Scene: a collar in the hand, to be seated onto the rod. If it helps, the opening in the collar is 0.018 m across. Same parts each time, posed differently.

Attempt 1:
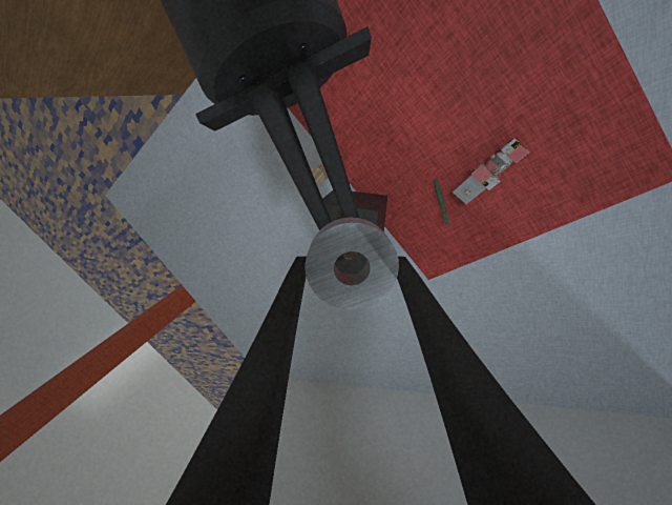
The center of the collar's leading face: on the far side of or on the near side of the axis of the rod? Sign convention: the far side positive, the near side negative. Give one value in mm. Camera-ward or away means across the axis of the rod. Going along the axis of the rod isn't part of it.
0.0
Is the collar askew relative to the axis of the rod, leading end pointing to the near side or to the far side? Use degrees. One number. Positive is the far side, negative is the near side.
0
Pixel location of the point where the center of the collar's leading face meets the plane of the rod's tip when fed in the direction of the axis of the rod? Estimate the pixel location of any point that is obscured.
[349, 253]

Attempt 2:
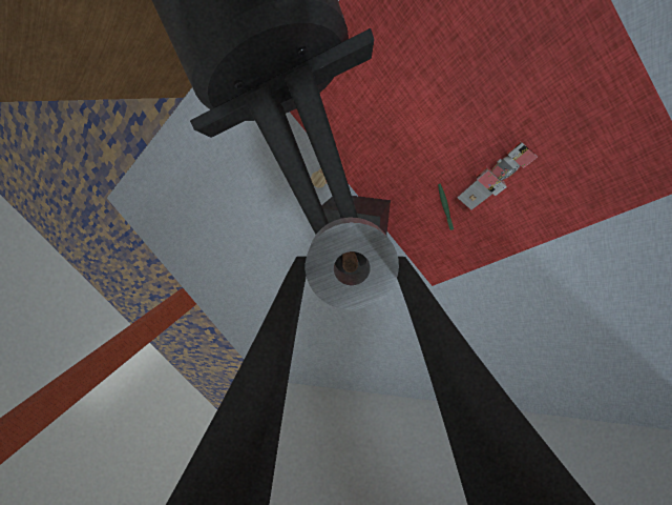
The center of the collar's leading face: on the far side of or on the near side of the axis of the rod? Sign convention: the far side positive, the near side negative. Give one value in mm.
-4.4
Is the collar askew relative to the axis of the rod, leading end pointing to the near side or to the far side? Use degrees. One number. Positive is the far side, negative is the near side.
0
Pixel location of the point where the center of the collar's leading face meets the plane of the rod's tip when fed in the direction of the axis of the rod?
[350, 258]

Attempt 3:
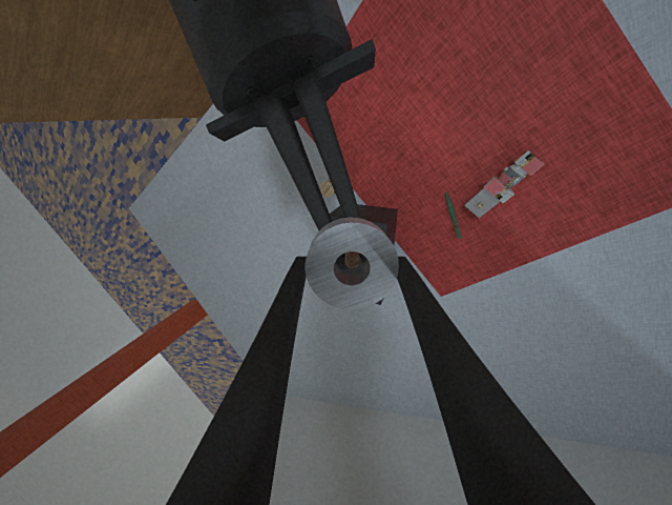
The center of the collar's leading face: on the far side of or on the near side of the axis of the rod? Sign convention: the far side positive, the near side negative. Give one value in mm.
-2.7
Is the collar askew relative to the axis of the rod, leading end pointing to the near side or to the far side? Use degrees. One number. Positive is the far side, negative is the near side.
-4
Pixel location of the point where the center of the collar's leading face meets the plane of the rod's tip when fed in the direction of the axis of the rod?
[350, 256]

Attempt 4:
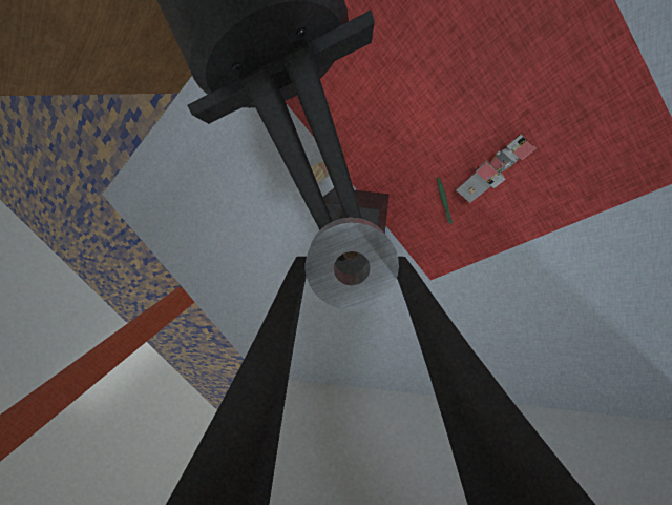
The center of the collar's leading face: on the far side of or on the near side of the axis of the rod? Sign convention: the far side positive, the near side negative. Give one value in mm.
2.7
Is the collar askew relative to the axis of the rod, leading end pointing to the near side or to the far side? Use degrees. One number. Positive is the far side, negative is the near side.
0
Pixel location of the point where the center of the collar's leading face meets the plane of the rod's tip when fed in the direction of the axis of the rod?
[350, 257]

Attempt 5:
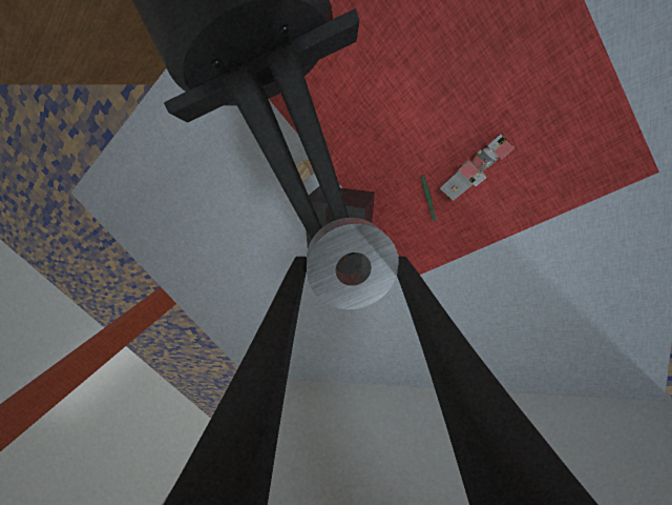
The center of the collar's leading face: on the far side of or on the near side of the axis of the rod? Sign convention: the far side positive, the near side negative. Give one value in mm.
2.7
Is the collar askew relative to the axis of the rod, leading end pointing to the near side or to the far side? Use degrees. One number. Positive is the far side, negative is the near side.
-2
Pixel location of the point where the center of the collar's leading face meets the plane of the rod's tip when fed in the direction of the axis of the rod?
[348, 257]

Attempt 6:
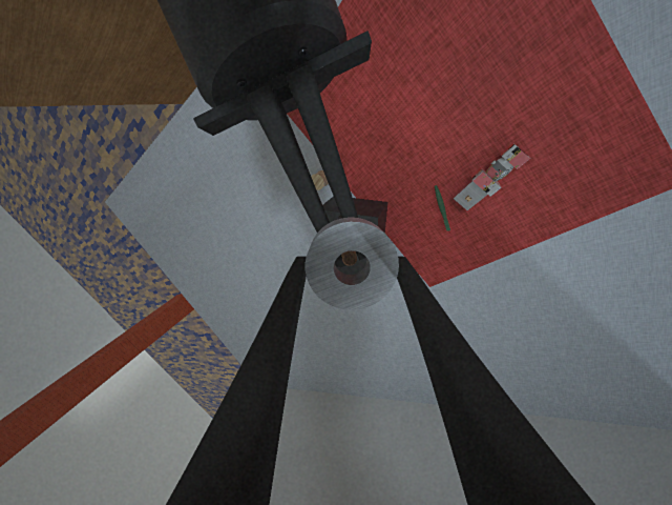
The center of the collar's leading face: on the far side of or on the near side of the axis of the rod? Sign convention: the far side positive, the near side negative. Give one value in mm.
-1.7
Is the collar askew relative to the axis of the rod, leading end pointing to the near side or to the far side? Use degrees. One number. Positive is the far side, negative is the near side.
0
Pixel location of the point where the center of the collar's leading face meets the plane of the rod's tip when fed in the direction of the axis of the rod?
[349, 256]

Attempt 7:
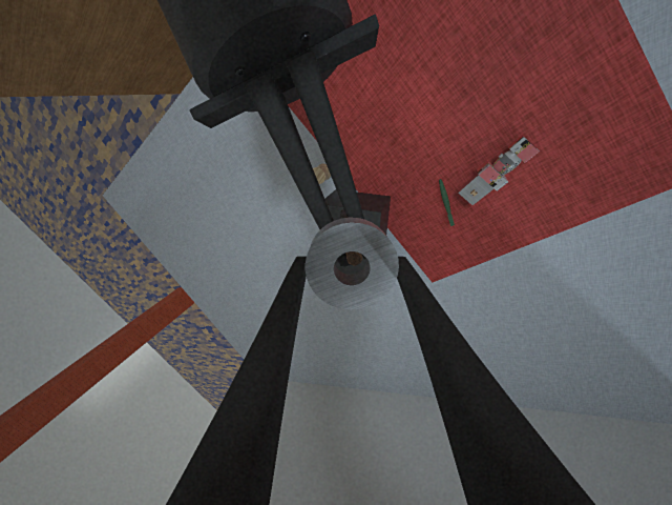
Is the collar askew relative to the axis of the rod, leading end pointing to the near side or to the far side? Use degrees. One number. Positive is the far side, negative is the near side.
0
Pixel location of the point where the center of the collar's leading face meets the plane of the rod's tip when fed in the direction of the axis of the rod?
[350, 259]
